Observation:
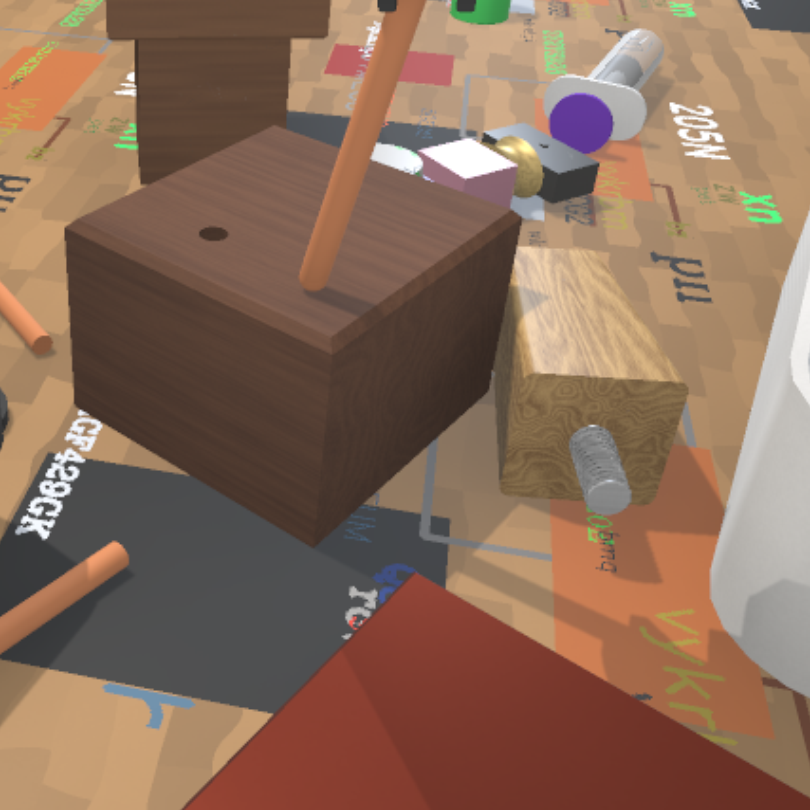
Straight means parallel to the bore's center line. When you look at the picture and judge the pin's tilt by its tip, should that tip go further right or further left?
The tip should go further right.

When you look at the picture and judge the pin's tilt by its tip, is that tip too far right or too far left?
The tip is too far left.

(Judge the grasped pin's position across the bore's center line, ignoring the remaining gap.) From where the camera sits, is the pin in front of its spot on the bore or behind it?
in front

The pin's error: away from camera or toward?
Toward the camera.

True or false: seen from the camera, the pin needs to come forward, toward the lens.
False

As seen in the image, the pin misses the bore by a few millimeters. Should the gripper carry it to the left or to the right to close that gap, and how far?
To the left, 17 mm

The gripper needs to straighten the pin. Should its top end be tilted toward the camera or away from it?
away

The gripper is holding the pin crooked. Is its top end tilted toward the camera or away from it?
toward
